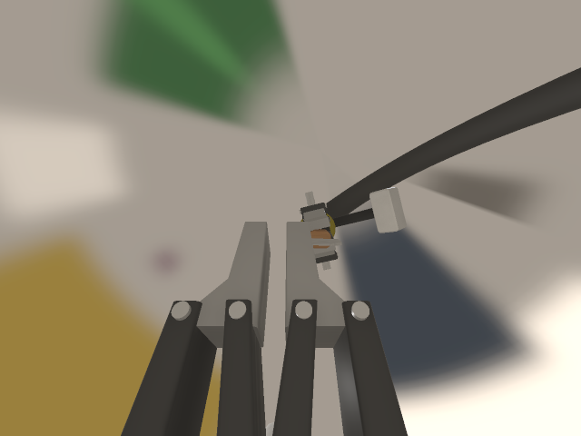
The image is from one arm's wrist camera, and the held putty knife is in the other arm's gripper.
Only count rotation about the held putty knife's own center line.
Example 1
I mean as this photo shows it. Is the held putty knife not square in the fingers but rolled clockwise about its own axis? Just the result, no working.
Yes
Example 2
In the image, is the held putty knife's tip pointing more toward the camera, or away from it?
Toward
